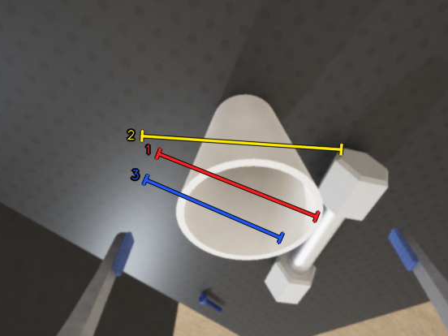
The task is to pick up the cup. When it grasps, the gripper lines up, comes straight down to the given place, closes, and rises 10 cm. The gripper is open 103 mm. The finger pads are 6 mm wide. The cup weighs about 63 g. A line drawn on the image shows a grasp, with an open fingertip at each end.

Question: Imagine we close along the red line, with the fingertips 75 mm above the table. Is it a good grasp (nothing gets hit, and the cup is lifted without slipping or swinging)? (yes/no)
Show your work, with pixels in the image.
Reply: Open fingertips: (158, 153) and (316, 216)
Way in: clear.
The fingers overlap it by 21 mm from their tips.
Width at the pads: 69 mm
Once gripped, the pads press on it about 5° from head-on.
Weight: about 63 g
Center of mass: (246, 157), 1 mm horizontally from the middle of where it's gripped
The pads can hold that.
Answer: yes
